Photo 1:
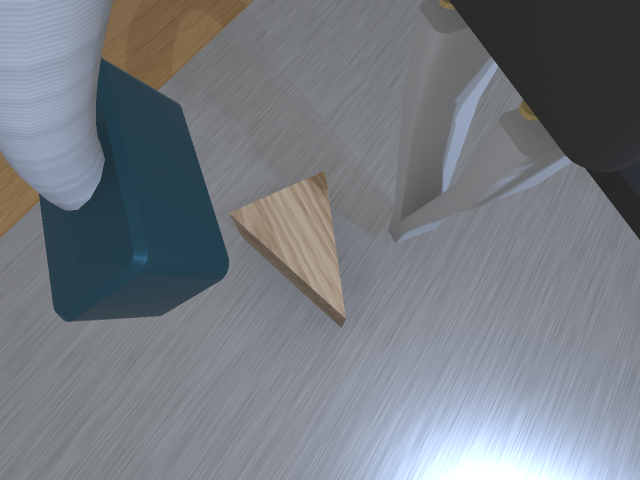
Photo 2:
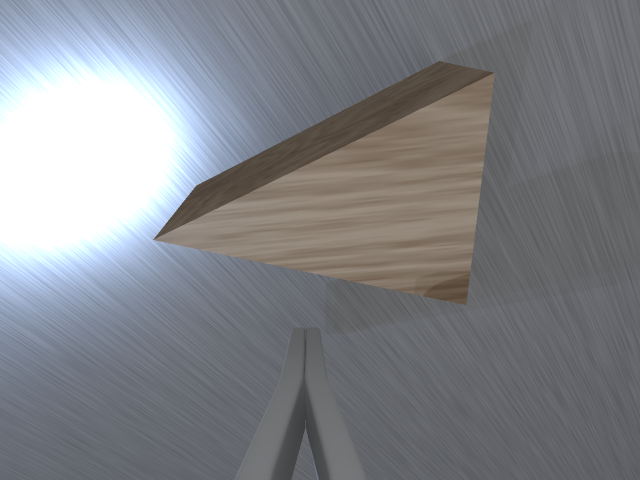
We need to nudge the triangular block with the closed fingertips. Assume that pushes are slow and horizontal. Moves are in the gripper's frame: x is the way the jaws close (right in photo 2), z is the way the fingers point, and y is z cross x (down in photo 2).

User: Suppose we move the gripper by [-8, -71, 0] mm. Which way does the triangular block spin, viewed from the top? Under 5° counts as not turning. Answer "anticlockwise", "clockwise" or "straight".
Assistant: clockwise
